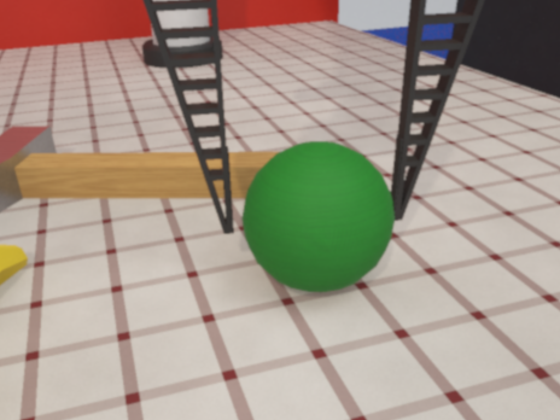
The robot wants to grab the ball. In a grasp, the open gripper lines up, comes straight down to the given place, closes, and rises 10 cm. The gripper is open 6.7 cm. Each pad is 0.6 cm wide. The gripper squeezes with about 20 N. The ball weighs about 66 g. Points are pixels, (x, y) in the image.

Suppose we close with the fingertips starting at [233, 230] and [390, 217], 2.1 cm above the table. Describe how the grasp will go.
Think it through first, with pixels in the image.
Way in: clear.
The fingers overlap it by 3.7 cm from their tips.
Width at the pads: 5.7 cm
Once gripped, the pads press on it about 10° from head-on.
Weight: about 66 g
Center of mass: [317, 217], 1.0 cm horizontally from the middle of where it's gripped
The pads can hold that.
Answer: It's held firmly, and lifts cleanly.
